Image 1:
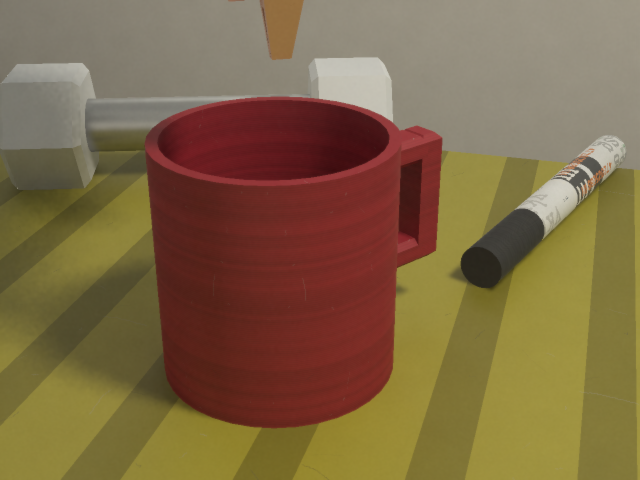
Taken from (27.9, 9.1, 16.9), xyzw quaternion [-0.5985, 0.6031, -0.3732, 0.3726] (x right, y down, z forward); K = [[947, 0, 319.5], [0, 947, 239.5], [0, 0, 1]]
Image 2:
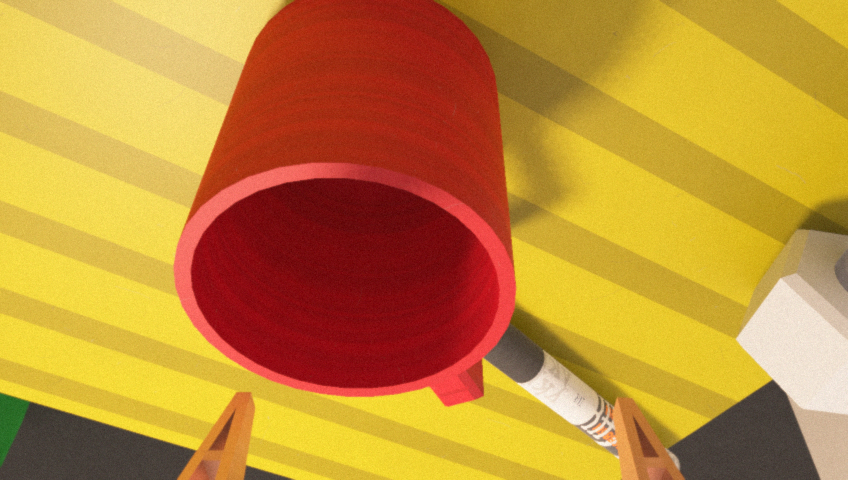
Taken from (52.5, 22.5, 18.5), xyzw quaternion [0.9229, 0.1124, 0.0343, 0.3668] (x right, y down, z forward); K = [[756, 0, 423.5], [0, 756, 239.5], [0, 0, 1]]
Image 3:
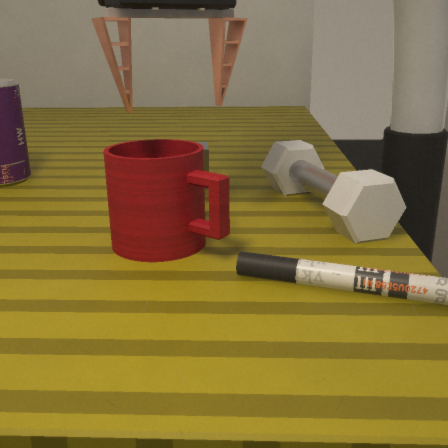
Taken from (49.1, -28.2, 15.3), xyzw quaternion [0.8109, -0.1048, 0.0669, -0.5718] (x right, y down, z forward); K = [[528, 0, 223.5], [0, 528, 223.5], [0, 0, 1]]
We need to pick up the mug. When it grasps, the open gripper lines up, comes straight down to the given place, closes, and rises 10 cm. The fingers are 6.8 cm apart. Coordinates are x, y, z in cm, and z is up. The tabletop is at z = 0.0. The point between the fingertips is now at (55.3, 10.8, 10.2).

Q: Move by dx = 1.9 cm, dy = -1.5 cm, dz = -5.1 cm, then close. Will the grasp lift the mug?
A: Yes.

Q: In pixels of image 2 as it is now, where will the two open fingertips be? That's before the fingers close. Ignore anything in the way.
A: (360, 277) and (628, 281)

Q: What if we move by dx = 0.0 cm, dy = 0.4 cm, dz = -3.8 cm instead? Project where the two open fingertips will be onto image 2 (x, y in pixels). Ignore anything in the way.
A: (286, 244) and (593, 248)

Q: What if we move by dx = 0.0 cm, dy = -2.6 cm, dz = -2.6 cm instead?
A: (264, 370) and (552, 375)
